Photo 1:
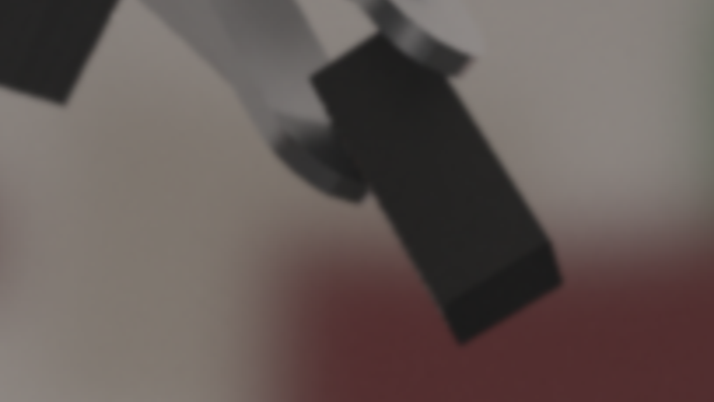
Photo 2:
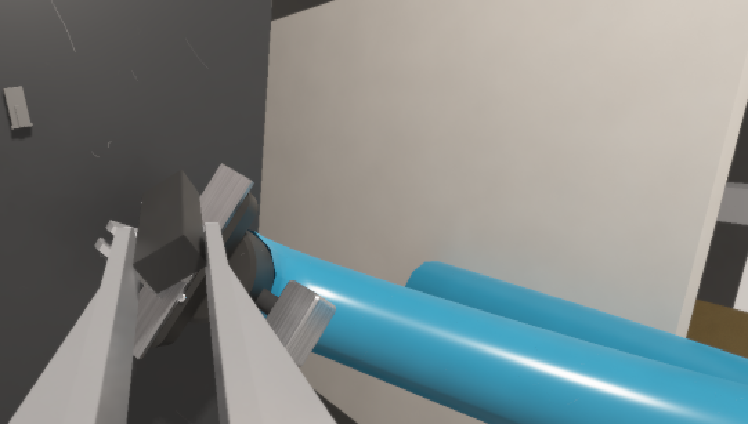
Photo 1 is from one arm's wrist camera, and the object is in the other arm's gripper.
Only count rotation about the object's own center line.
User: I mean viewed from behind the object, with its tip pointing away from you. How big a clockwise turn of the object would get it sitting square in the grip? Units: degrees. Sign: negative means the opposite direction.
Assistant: 31

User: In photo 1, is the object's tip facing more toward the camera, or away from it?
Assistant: Toward
